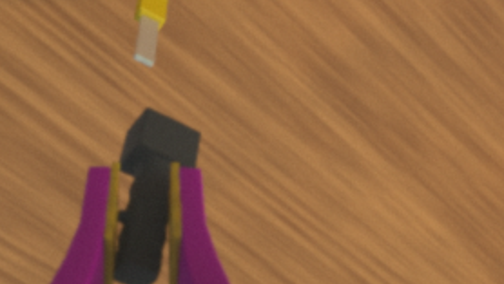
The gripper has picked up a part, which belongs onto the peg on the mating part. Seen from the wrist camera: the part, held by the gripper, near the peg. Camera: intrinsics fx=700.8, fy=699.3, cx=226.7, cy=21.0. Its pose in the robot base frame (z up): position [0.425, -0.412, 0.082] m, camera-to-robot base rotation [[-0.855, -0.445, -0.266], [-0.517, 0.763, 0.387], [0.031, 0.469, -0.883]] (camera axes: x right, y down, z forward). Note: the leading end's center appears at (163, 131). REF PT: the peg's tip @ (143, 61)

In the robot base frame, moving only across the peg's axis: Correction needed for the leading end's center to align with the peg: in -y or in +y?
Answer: -y
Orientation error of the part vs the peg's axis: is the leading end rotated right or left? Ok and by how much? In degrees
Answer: 5° right
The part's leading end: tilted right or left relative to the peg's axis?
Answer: Right
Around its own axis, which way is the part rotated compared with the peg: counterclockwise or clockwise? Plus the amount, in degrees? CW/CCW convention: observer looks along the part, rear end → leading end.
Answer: 1° clockwise
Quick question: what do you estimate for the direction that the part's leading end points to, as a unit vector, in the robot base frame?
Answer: [0.00, -0.21, -0.98]
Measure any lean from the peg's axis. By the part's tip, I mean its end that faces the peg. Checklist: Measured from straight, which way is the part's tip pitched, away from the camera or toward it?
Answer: The tip is pitched 11° toward the camera.
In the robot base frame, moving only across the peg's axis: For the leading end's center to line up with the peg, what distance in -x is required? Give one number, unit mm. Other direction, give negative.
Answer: -8
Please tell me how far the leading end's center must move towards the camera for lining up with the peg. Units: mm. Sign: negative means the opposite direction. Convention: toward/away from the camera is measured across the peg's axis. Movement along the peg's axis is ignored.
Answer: 6
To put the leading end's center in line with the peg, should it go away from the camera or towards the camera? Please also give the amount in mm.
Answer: 6 mm towards
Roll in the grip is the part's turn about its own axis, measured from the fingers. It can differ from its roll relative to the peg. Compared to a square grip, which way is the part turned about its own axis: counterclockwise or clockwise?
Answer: Clockwise
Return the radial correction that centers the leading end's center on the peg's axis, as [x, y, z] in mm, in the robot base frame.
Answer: [8.1, -2.6, 0.0]
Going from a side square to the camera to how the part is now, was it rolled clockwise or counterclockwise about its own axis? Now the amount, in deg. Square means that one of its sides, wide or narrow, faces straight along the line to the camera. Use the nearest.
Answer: 21° clockwise
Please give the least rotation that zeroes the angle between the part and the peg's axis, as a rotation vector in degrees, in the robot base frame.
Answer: [12, 0, 0]
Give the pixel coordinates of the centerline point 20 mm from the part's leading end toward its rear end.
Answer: (148, 205)
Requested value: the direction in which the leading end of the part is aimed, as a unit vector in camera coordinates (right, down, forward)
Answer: [0.08, -0.61, 0.78]
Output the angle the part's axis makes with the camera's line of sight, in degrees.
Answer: 48
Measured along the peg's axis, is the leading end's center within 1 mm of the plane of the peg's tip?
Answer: No
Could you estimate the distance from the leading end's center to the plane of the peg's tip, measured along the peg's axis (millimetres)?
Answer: 20
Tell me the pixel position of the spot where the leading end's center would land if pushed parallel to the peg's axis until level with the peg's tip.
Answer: (167, 83)
